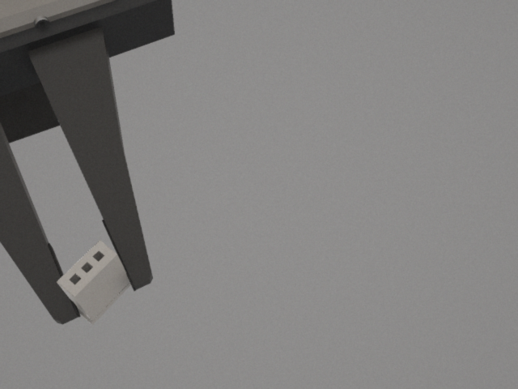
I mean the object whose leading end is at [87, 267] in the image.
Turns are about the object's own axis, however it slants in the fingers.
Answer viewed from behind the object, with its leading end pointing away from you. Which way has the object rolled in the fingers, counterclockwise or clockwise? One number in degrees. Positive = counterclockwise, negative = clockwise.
-22.9

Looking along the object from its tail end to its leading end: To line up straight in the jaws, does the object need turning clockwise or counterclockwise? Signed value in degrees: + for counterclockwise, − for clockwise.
22.9

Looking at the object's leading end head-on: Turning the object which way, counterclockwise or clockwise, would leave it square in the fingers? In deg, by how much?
clockwise, 22.9°
